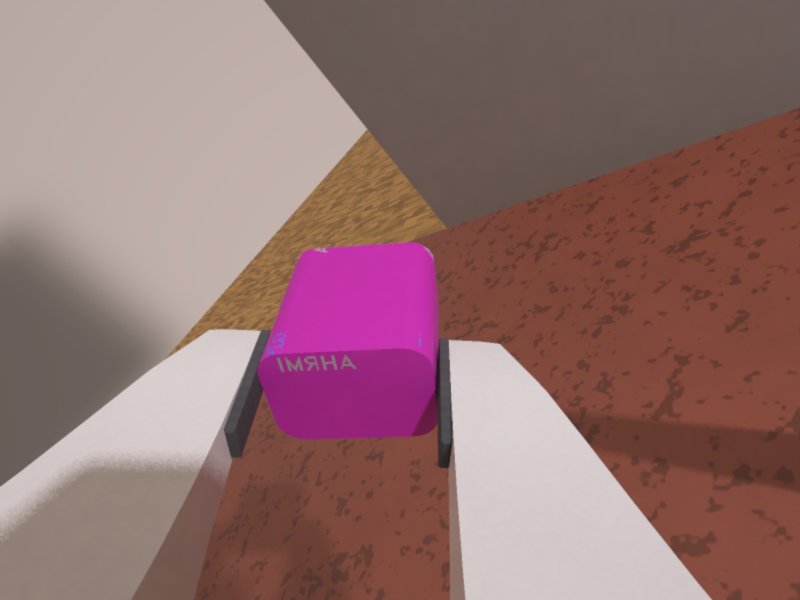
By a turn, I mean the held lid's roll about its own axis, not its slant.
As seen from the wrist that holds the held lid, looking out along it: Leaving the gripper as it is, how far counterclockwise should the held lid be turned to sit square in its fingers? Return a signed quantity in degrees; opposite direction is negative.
-8
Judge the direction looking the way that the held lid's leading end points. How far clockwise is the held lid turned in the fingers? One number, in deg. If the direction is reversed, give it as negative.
-8
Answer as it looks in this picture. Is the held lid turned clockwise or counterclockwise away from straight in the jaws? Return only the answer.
counterclockwise
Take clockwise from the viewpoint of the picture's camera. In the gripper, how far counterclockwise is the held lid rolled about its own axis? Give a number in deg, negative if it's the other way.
8
